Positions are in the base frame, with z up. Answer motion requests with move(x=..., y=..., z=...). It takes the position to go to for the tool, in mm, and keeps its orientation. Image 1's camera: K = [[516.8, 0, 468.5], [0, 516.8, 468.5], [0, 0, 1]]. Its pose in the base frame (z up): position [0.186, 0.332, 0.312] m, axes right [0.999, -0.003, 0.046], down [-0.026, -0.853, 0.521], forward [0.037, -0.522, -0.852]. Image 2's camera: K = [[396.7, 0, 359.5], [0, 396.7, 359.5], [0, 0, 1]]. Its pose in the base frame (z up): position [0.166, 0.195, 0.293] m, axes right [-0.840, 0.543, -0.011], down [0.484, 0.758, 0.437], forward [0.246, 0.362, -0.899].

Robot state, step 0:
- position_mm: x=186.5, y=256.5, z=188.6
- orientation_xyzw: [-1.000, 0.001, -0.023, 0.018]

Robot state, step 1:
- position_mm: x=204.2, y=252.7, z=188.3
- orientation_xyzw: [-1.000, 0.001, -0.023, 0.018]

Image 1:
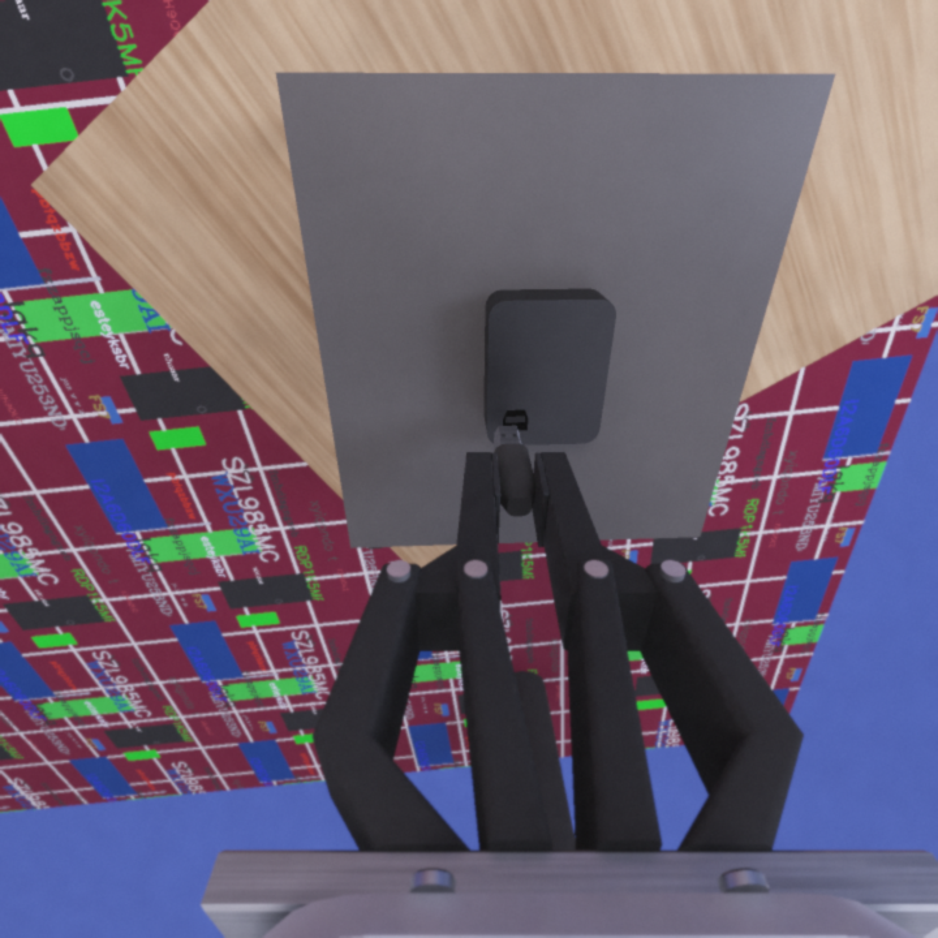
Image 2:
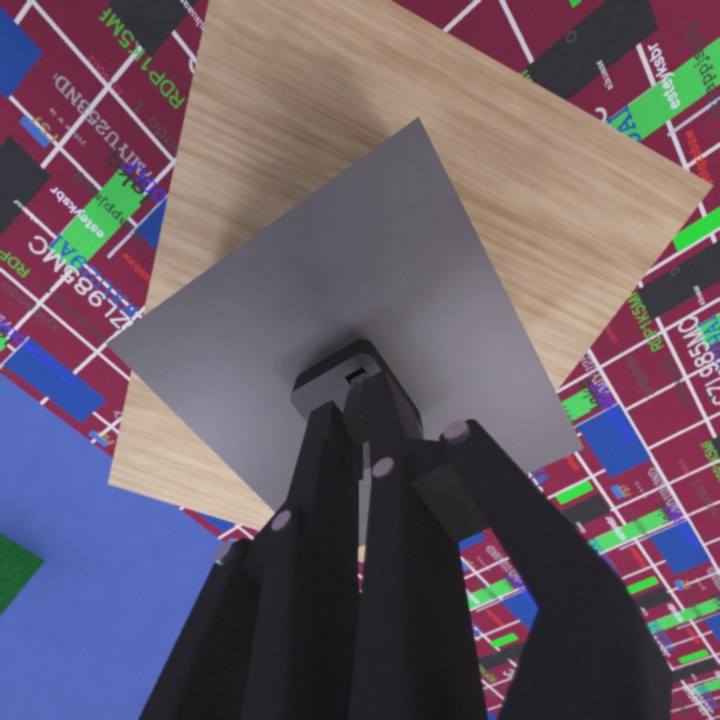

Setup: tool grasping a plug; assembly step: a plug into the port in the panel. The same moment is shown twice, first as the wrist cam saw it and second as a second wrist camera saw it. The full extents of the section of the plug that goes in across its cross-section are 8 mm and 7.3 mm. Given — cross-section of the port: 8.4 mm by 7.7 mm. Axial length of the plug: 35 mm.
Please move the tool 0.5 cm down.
move(x=204.2, y=252.7, z=183.3)
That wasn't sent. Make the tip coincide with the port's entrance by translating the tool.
move(x=208.1, y=253.6, z=179.9)
